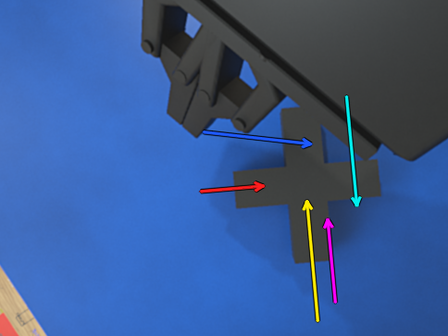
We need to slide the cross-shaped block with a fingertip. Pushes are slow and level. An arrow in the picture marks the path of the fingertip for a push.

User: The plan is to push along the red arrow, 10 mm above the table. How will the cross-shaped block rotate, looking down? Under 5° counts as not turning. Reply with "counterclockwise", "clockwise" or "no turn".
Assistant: no turn
